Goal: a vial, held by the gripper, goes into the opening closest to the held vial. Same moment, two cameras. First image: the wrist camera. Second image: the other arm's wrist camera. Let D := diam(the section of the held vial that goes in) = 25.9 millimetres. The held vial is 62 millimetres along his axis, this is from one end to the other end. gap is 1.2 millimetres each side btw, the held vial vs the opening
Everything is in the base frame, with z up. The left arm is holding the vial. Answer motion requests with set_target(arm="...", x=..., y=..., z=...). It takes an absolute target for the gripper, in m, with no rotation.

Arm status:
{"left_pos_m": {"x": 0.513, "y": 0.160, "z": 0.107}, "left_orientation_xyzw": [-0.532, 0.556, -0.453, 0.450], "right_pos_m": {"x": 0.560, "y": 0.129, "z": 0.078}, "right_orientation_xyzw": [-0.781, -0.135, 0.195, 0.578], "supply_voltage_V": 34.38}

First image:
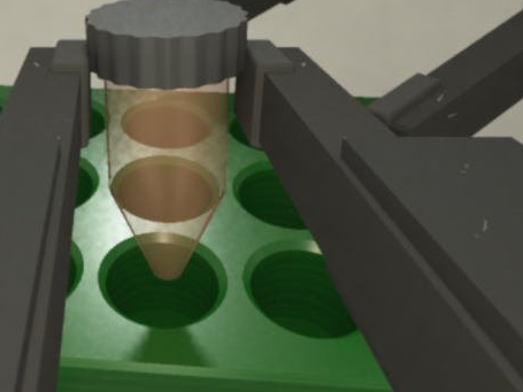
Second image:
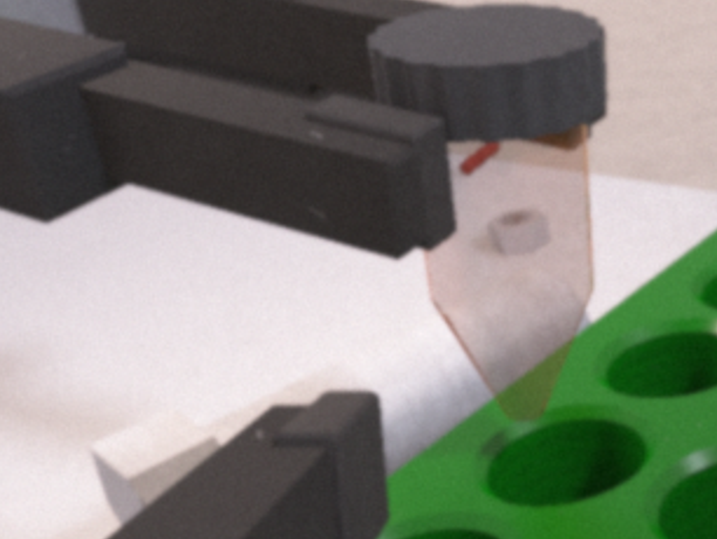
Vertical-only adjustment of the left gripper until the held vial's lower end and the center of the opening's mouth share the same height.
set_target(arm="left", x=0.513, y=0.160, z=0.099)
